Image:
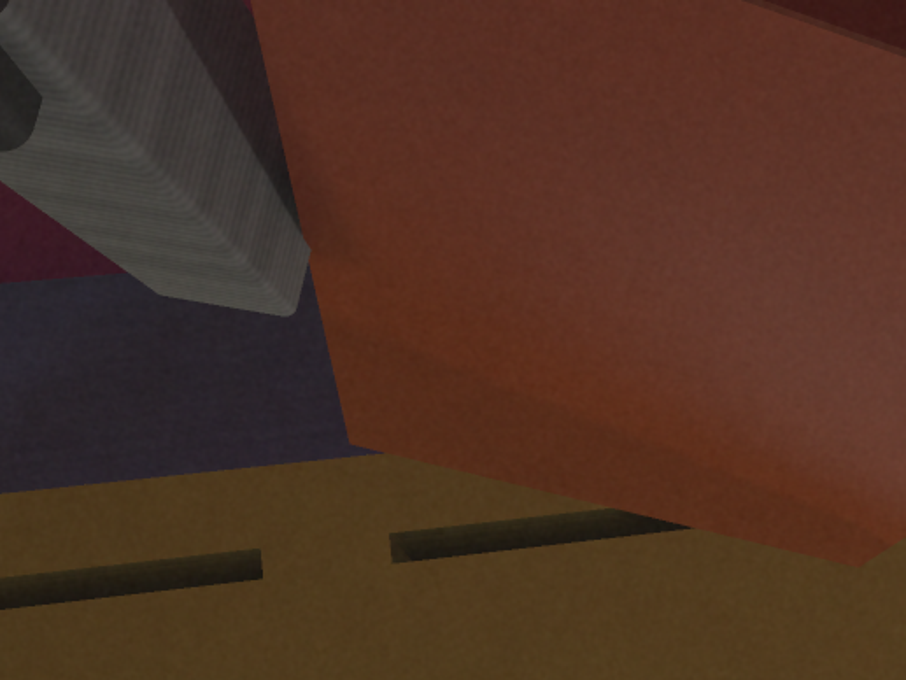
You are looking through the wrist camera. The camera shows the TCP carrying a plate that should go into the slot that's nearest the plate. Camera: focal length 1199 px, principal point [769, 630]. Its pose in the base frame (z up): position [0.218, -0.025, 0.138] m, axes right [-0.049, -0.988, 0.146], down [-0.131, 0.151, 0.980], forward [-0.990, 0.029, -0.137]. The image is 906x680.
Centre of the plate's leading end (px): [618, 496]
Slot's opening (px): [609, 523]
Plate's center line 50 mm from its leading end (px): [724, 295]
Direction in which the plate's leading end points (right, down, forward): [-0.26, 0.16, 0.95]
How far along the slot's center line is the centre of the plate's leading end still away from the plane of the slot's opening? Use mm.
Unclear from nearly end-on: probably 21 to 38 mm. A side view would help.
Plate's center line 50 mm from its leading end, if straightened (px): [610, 297]
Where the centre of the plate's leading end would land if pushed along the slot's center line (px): [621, 555]
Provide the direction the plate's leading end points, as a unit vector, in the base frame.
[-0.95, 0.31, -0.01]
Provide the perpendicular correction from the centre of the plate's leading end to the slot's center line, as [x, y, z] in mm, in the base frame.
[0.2, 1.0, -4.6]
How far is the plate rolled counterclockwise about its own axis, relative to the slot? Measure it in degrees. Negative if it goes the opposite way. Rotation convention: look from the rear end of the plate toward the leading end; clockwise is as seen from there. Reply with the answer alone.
-19
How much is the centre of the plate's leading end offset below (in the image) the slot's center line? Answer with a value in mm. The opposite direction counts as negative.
4
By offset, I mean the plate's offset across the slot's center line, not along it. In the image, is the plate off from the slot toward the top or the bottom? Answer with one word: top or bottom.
bottom
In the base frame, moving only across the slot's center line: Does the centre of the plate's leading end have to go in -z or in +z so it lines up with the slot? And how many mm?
-z, 5 mm
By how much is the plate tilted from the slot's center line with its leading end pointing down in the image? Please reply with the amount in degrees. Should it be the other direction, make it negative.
1
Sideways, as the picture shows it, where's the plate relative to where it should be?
Too far right
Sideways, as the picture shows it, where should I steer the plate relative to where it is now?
Further left
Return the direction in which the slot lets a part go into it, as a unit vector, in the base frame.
[-0.99, 0.16, 0.00]
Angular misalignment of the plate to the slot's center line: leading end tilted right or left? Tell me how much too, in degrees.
Left, 9 deg
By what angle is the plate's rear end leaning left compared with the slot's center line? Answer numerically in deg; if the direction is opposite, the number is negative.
-9
